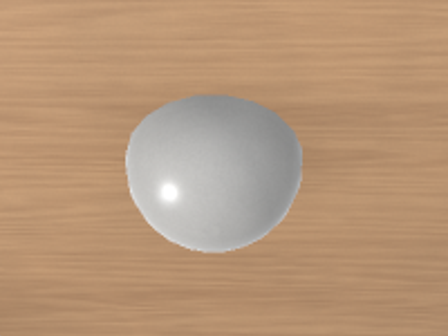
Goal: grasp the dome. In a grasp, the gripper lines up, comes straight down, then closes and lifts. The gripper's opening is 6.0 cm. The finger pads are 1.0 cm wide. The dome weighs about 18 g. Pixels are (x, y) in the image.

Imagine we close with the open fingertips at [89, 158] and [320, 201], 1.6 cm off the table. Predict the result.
It slips out of the fingers as they lift.
